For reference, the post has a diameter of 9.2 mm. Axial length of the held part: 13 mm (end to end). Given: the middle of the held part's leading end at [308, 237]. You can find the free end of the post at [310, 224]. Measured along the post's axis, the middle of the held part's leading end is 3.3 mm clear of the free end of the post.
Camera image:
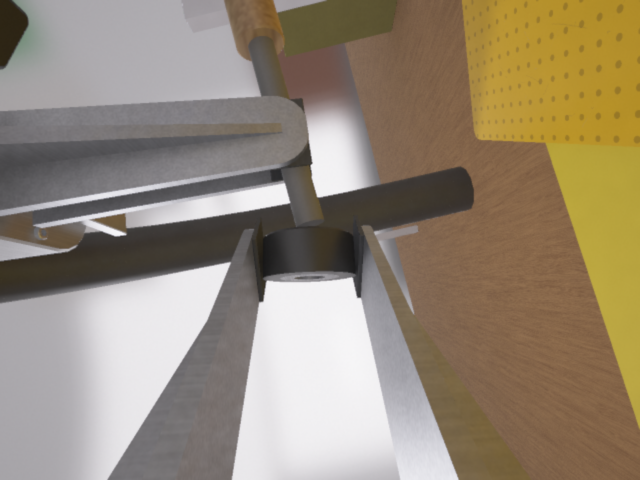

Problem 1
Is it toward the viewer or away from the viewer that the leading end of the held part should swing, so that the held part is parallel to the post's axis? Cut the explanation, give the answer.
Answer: Toward
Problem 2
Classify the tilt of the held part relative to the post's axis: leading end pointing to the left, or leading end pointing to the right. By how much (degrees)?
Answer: Right, 13 deg
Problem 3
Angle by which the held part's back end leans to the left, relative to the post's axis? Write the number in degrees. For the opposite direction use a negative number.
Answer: 13
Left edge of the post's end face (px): [296, 227]
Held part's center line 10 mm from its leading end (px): [309, 267]
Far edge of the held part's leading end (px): [310, 245]
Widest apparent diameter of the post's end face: 29 px
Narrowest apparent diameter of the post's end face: 6 px
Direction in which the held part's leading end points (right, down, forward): [-0.05, -0.98, 0.22]
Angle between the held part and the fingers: 49 deg
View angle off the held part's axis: 77 deg
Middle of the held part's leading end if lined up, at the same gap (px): [313, 234]
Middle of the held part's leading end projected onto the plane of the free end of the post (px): [305, 227]
